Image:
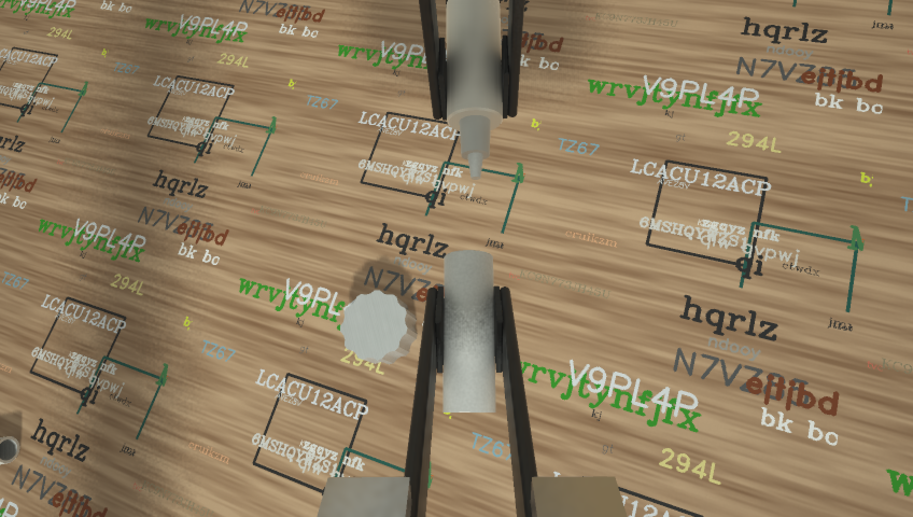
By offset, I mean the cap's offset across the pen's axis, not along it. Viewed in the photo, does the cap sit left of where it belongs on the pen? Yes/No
Yes
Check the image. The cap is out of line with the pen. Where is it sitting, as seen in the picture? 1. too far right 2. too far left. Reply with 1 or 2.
2
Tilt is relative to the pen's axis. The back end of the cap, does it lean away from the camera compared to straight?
No
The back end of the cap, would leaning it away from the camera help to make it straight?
Yes
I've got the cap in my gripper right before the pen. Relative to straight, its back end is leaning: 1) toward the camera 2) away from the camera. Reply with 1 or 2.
1
